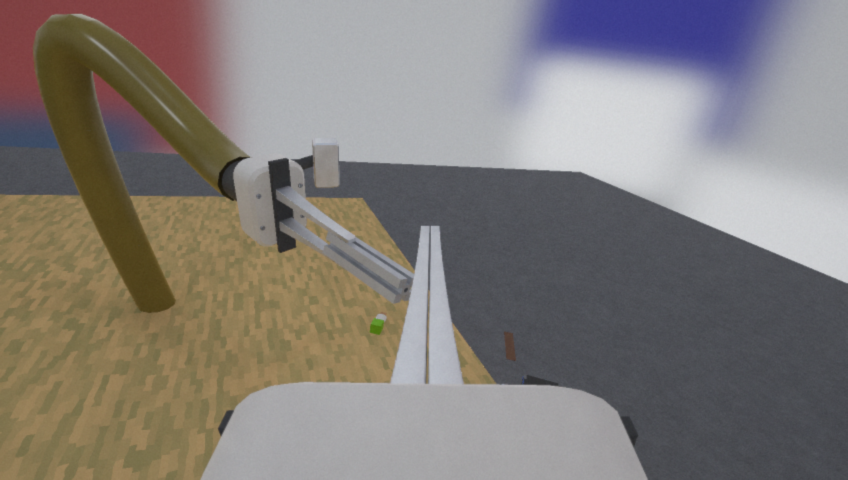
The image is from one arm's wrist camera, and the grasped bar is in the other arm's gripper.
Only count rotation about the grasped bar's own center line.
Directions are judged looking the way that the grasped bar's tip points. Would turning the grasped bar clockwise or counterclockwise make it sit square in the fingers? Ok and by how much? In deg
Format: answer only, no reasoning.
18.2° clockwise

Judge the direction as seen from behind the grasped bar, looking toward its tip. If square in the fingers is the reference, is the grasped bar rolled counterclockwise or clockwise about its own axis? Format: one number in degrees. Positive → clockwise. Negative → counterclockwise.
-18.2

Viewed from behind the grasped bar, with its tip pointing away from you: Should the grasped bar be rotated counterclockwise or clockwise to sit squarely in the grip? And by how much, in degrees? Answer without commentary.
18.2° clockwise

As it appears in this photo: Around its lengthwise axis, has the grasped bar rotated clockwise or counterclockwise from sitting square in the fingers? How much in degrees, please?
18.2° clockwise
